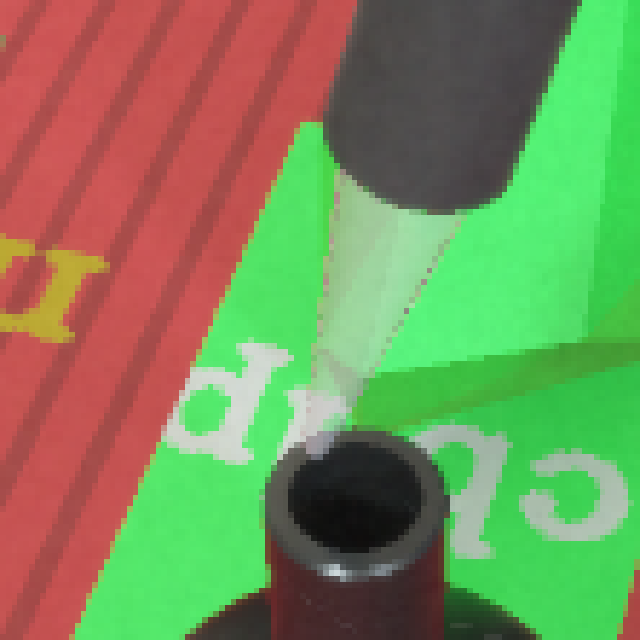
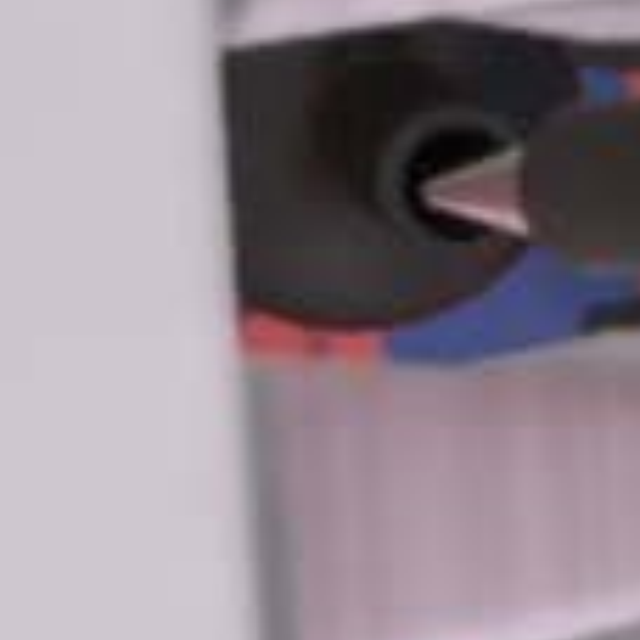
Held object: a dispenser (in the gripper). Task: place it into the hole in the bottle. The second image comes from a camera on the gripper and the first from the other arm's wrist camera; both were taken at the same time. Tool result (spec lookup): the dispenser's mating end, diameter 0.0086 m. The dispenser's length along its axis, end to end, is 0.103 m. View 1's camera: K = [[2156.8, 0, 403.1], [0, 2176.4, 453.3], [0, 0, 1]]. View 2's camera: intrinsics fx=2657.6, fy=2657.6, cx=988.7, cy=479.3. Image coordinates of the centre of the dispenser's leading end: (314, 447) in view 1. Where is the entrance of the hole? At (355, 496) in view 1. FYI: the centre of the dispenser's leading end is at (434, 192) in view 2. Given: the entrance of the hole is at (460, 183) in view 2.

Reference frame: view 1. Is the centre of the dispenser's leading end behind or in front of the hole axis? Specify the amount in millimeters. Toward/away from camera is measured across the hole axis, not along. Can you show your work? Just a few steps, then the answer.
View 1: leading end at (314, 447), hole at (355, 496)
View 2: leading end at (434, 192), hole at (460, 183)
Let g be the gap along the axis, d the offset away from view 1's camera, and s the offset to the right in view 1
s ≈ -2.6 mm
In view 1 it looks 3.3 mm out along the axis: 0.59 g + 0.81 d + 0.01 s = 3.3
In view 2 it looks -1.1 mm out along the axis: 0.28 g - 0.85 d + 0.45 s = -1.1
Solving: g = 4.0 mm, d = 1.2 mm
So: Behind, 1.2 mm

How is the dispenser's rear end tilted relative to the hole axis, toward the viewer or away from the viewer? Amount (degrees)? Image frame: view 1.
Away, 5°

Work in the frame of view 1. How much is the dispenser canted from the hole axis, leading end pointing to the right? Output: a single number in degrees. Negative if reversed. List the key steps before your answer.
Leading end at (314, 447)
30 mm back along its center line: (436, 93)
If it were straight, that would be at (299, 112)
The difference has a component of 138.1 px to the right
At about 17.89 px/mm, that's 138.1 / 17.89 = 7.7 mm
Its rear end leans asin(7.7 / 30) = 15° that way, so its leading end points to the left
So: -15
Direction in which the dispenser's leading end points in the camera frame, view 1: [-0.26, 0.66, 0.71]
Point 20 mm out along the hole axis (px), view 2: (525, 231)
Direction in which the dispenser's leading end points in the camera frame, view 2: [-0.58, -0.07, 0.81]
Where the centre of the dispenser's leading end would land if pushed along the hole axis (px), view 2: (422, 184)
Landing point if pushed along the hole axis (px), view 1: (316, 482)

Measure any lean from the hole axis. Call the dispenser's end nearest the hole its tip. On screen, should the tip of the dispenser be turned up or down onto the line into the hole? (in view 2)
up

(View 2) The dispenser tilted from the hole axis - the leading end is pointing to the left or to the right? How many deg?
Left, 12°

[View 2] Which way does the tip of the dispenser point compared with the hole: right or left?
Left
